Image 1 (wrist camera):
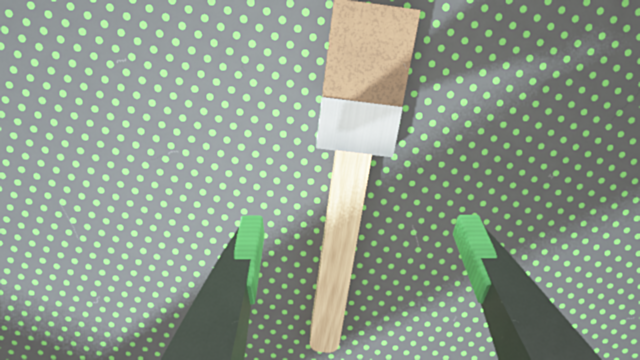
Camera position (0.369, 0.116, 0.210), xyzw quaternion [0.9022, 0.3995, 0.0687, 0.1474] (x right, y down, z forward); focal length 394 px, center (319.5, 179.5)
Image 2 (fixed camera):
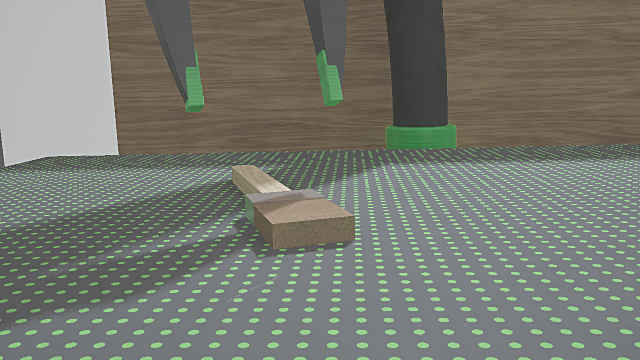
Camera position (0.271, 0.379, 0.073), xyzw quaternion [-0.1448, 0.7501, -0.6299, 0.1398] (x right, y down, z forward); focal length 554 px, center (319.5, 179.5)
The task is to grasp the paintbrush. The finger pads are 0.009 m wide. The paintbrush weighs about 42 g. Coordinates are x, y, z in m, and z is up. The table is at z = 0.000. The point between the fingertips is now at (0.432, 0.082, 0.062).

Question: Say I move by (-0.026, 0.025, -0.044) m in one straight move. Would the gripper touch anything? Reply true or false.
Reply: false

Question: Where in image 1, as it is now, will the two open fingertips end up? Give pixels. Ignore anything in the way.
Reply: (273, 119) and (434, 118)

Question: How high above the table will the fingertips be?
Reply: 0.018 m

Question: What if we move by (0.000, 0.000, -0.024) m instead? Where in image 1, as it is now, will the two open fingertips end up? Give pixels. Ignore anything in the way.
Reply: (270, 203) and (438, 203)

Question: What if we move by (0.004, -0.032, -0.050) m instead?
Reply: (239, 226) and (382, 225)

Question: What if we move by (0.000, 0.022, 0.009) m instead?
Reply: (301, 199) and (508, 198)

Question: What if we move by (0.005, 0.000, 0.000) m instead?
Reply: (272, 233) and (461, 232)

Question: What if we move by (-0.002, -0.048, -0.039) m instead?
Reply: (206, 247) and (355, 246)

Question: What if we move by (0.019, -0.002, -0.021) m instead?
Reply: (294, 236) and (460, 236)

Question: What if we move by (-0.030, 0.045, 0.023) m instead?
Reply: (288, 105) and (538, 104)

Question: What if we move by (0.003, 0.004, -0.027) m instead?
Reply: (281, 199) and (446, 199)
